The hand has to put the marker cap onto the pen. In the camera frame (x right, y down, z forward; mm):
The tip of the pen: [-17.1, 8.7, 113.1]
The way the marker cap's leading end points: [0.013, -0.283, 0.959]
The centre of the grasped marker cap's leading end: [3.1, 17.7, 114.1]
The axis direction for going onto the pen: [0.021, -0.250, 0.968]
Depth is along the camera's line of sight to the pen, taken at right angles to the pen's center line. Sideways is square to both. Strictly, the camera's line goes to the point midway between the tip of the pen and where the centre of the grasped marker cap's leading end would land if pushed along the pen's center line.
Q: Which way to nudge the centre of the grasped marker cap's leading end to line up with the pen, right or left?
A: left
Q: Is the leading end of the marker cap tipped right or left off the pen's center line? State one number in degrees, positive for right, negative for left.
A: -1
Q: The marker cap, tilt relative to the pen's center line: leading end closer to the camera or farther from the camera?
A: closer
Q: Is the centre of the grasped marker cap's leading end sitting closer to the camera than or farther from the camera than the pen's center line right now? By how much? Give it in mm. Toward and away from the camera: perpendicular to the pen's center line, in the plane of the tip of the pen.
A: 4 mm farther
